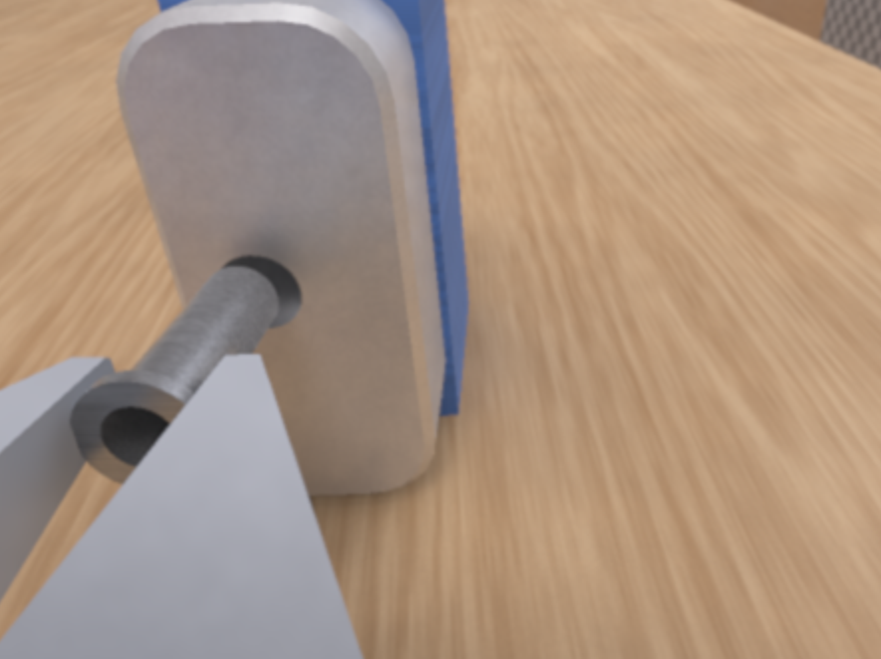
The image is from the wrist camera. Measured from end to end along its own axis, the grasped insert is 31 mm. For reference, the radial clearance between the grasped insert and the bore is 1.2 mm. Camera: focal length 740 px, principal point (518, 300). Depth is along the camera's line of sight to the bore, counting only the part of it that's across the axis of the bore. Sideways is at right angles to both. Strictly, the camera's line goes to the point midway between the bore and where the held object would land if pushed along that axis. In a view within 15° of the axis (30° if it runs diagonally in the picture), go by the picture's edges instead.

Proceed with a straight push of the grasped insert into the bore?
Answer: No. Tilt the grasped insert's tail end 3° right and 4° away from the camera, pivoting on its tip. Move the grasped insert 2 mm right and 2 mm away from the camera. Then guide it straight in.
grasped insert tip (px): (241, 299)
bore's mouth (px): (258, 293)
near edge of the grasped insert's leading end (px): (257, 272)
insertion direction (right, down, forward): [-0.01, -0.52, 0.86]
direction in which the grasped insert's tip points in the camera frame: [-0.01, -0.45, 0.89]
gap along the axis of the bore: 6 mm
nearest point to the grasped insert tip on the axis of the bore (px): (246, 315)
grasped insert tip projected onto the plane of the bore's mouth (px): (254, 277)
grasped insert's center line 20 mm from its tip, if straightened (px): (186, 390)
